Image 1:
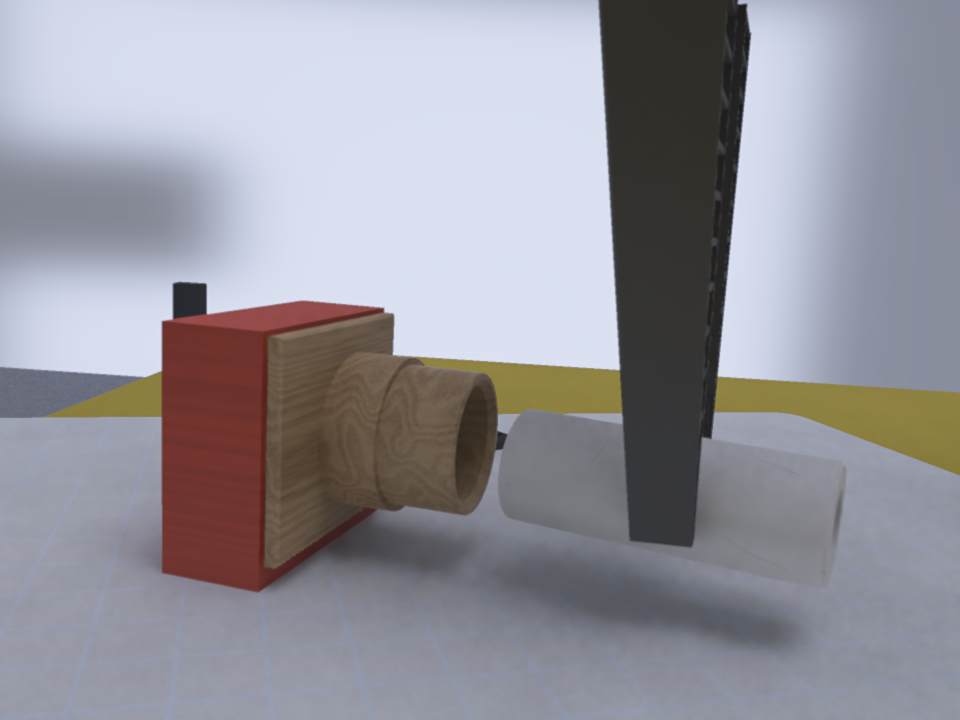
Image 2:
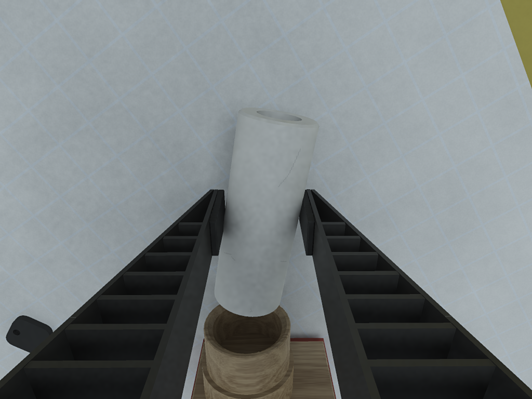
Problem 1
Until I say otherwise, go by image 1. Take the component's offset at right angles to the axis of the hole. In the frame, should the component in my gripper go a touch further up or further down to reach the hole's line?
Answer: up

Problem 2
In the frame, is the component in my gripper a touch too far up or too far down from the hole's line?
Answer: down

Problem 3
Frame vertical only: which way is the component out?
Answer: Toward the bottom

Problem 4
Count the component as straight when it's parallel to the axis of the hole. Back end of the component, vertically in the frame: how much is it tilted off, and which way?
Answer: 3°, down

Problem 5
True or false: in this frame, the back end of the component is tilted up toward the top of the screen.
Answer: False

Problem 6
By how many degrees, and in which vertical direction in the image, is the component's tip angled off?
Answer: 3° up

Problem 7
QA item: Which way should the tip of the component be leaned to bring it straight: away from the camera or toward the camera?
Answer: The tip should be leaned 9° toward the camera.

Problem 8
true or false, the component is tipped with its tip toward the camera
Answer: false

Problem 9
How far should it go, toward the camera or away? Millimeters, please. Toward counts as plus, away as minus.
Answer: +1 mm

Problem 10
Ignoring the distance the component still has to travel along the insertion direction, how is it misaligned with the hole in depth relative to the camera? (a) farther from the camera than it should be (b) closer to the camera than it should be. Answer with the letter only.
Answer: a
